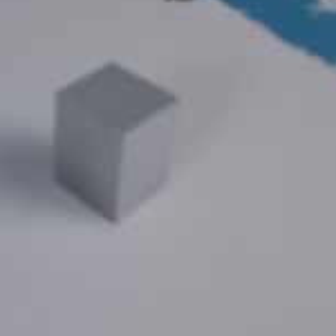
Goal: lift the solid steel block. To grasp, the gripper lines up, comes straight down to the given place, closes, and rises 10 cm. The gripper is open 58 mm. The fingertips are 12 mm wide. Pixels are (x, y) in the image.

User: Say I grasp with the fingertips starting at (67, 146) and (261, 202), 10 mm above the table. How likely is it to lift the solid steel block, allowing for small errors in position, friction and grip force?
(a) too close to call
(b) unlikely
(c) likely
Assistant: a
